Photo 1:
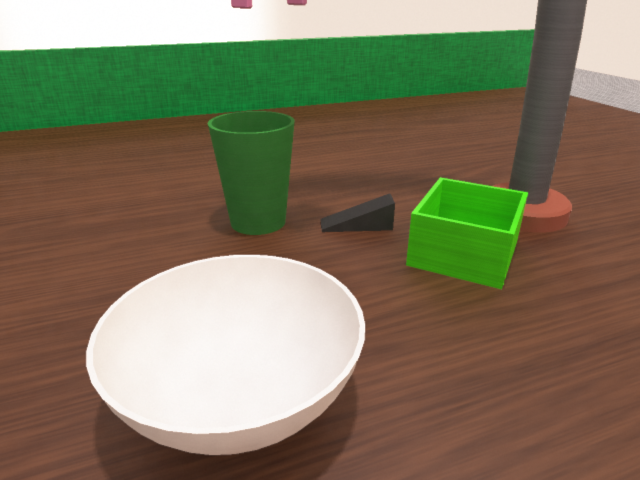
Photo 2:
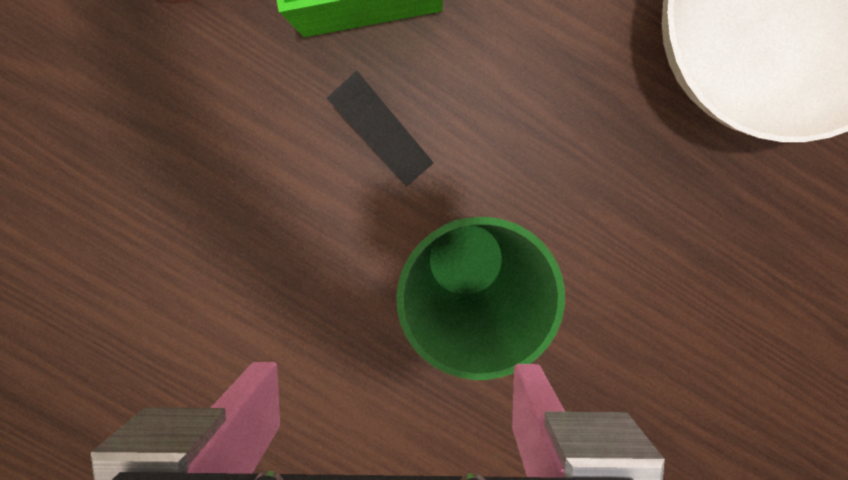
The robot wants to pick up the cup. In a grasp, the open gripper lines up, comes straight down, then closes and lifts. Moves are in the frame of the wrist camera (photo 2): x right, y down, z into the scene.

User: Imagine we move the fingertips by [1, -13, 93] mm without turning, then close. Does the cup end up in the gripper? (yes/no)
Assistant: no

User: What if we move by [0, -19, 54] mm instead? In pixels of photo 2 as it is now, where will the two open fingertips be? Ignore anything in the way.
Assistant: [321, 300] and [486, 301]

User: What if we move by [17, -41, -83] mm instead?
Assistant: [201, 260] and [809, 263]

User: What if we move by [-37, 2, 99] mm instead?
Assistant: [266, 332] and [399, 333]
